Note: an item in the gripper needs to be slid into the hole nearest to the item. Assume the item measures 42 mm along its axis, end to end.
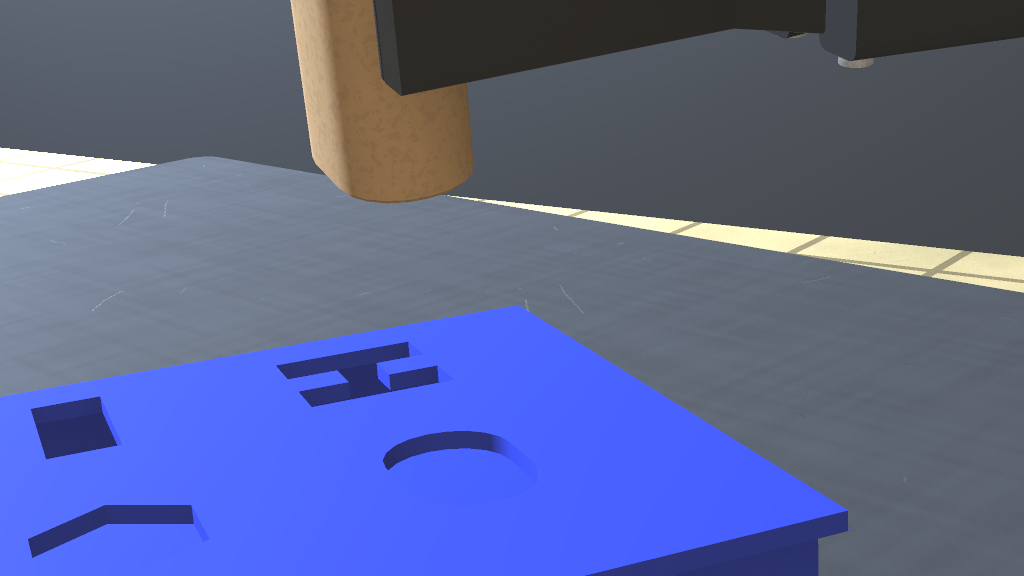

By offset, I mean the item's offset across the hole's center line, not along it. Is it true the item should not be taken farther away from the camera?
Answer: No
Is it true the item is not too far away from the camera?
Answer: Yes
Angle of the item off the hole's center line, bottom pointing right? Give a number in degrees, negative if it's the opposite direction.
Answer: 1
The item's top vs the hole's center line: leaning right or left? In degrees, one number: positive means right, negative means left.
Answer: -1
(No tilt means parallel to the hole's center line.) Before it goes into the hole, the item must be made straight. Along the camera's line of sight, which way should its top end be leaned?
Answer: Away from the camera
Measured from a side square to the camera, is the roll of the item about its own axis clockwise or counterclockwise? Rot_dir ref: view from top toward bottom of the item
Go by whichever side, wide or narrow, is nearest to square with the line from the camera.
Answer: counterclockwise
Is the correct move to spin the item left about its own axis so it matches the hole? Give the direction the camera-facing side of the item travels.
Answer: yes
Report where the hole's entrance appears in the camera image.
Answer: [460, 465]
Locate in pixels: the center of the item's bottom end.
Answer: [392, 164]
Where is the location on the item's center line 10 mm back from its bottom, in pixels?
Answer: [384, 98]
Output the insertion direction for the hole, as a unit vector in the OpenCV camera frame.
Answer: [0.06, 0.96, 0.27]
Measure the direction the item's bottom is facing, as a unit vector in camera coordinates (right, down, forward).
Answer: [0.07, 0.89, 0.46]
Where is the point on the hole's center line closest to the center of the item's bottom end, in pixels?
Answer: [436, 160]
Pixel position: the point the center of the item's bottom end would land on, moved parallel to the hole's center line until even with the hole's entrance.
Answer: [418, 471]
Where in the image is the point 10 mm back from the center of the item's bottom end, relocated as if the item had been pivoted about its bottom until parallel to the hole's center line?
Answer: [386, 94]
